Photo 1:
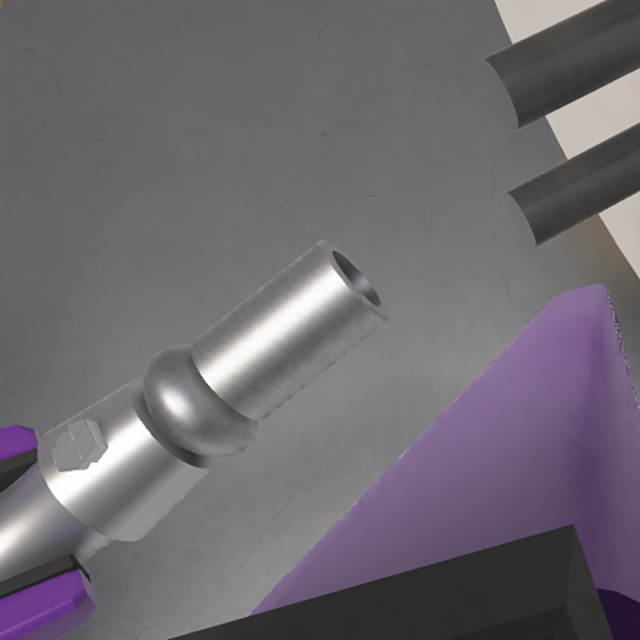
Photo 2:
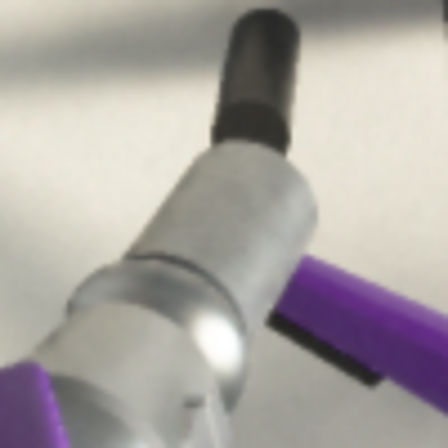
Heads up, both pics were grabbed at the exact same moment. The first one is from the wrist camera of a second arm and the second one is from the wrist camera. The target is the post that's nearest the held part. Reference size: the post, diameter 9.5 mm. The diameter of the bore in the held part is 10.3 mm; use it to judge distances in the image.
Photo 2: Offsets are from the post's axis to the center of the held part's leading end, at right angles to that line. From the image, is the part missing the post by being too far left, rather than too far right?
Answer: No
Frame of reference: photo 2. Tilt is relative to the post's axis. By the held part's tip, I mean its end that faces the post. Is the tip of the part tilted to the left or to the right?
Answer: The tip is tilted to the right.
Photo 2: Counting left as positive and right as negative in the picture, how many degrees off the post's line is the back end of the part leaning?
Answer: 14°
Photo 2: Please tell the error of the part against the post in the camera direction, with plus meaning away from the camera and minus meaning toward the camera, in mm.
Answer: -3.4 mm
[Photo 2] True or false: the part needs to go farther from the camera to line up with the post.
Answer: True
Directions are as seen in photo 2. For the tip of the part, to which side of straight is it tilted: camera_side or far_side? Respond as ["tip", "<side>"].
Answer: ["tip", "camera_side"]
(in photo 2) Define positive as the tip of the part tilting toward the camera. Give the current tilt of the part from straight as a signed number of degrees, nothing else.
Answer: 8
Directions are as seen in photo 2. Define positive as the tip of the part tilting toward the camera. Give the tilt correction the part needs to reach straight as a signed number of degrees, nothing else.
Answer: -8
